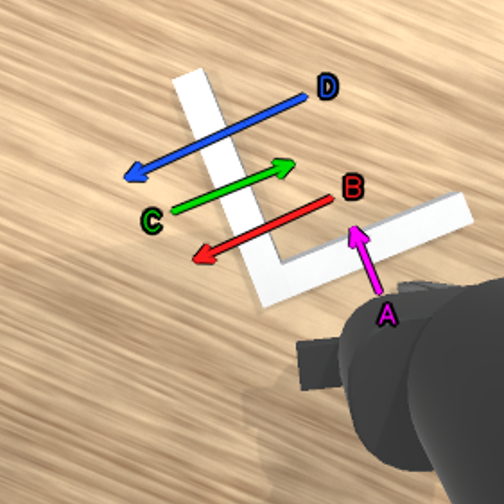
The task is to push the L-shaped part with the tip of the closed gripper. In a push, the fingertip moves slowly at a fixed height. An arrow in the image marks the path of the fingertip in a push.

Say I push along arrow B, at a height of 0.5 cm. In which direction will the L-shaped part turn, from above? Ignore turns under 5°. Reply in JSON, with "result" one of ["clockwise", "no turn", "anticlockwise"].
{"result": "no turn"}
